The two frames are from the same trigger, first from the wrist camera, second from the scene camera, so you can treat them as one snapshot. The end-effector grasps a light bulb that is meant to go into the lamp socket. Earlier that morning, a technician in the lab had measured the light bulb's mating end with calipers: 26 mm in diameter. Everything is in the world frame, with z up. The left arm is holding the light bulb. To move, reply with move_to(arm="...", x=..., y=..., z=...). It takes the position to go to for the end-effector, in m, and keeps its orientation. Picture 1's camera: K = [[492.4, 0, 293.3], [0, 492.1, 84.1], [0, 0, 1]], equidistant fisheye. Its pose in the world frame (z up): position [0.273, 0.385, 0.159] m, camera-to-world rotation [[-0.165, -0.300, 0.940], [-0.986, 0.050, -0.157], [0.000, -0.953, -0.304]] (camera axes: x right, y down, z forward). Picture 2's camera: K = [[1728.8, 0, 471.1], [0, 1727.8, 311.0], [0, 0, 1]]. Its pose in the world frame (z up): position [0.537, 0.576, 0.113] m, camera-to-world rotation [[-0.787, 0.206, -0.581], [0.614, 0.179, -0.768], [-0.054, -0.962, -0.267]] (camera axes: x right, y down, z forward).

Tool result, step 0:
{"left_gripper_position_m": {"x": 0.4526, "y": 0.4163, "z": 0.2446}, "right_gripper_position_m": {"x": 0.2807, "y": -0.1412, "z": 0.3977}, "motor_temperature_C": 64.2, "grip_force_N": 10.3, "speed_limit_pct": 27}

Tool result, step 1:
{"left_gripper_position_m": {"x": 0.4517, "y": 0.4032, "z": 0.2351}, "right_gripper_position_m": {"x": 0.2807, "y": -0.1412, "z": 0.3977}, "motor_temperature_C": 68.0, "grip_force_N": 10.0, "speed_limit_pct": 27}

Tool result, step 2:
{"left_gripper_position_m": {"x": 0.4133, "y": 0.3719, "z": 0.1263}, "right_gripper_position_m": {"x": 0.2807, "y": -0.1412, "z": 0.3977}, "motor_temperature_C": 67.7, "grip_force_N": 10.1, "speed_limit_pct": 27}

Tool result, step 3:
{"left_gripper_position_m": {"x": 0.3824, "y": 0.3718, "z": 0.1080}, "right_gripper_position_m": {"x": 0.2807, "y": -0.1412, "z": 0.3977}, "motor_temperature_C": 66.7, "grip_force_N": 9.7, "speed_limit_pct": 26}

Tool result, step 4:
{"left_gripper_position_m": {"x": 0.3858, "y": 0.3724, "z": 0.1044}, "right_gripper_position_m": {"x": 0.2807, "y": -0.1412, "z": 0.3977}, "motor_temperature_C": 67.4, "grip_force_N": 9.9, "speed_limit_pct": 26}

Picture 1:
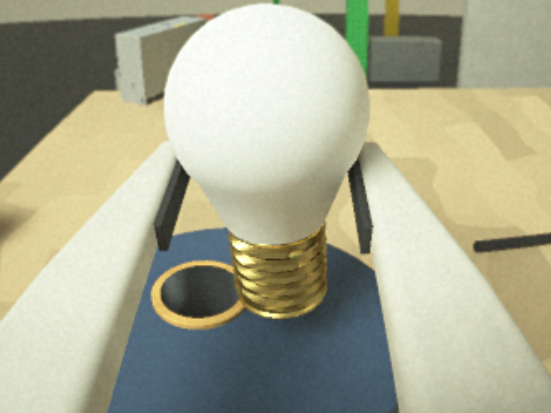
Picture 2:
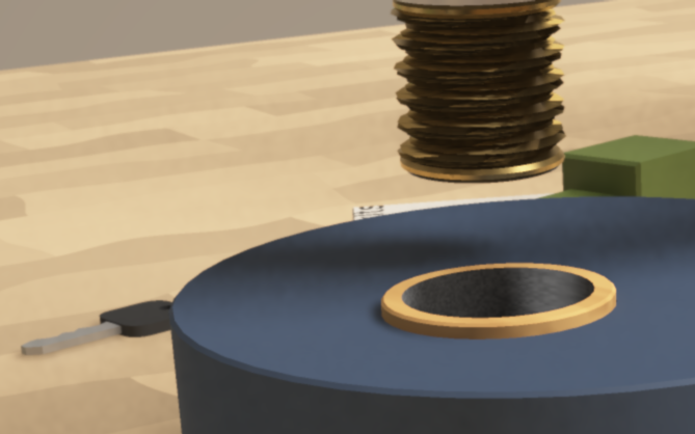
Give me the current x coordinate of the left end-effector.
0.3858 m
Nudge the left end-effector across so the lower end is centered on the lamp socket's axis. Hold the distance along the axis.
move_to(arm="left", x=0.4029, y=0.3965, z=0.1044)
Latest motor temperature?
67.4 C
